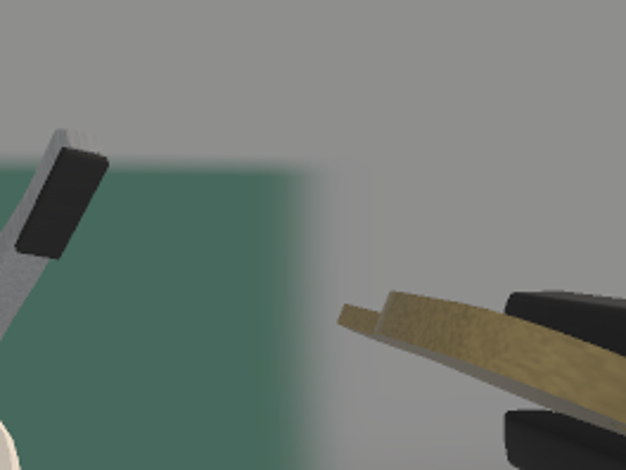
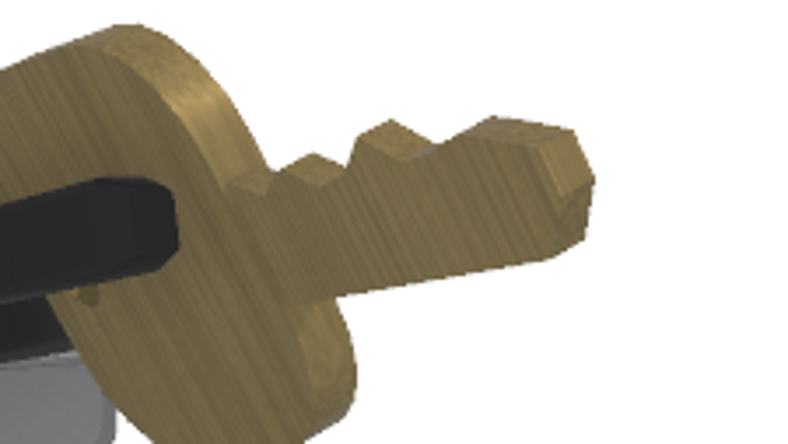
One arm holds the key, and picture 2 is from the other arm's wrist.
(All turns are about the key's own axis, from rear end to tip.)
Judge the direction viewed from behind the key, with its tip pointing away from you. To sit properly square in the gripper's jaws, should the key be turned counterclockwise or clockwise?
counterclockwise
